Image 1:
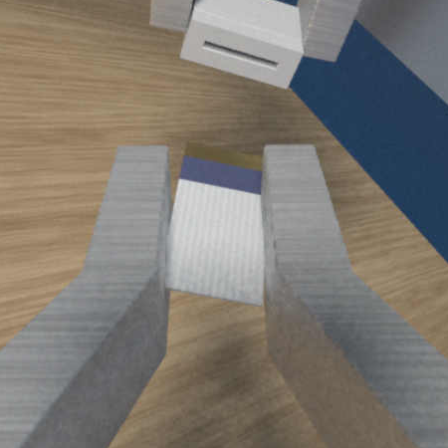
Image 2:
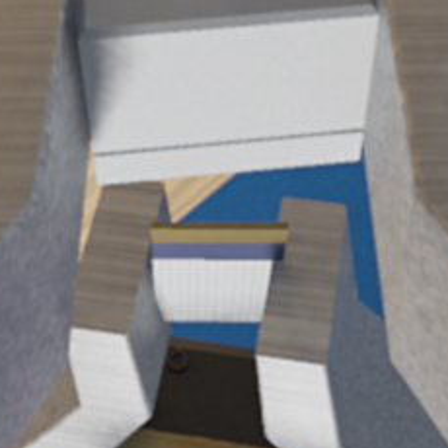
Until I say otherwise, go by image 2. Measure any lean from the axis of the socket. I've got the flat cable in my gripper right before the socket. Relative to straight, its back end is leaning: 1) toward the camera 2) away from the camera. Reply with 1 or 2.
2
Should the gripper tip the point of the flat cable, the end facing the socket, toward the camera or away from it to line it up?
Away from it
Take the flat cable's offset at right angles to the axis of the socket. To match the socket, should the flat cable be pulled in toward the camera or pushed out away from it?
Pulled in
